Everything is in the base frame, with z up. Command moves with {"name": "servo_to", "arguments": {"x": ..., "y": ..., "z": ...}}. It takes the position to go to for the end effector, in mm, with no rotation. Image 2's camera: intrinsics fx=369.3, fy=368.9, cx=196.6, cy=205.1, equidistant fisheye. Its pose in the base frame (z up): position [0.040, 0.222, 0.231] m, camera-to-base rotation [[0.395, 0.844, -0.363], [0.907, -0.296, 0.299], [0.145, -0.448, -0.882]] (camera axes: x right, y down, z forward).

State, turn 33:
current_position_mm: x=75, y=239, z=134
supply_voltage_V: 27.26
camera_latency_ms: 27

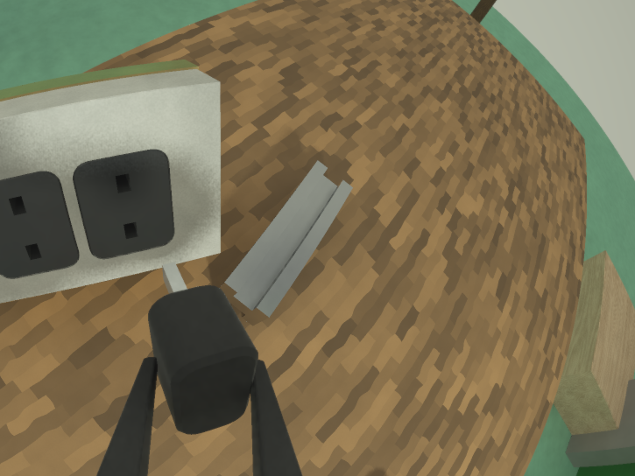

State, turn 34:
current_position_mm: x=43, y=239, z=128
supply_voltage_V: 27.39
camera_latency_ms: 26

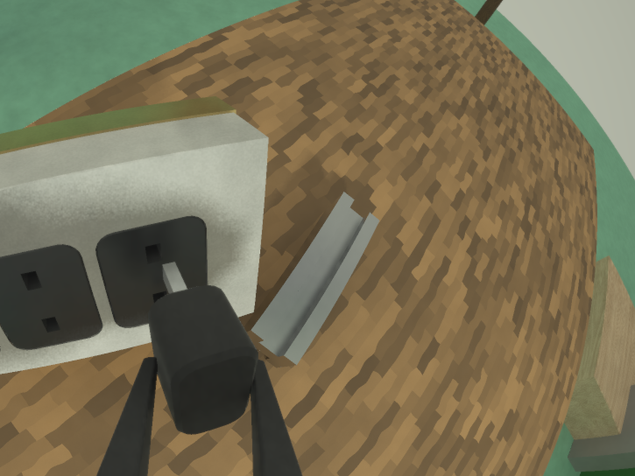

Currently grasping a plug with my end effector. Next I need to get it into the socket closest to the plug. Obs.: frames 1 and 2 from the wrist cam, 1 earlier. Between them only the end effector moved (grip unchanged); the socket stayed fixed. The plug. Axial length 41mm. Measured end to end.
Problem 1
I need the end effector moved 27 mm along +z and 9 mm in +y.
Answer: {"name": "servo_to", "arguments": {"x": 43, "y": 248, "z": 155}}
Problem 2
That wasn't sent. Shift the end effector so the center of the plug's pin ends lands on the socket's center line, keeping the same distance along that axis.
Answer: {"name": "servo_to", "arguments": {"x": 43, "y": 237, "z": 128}}
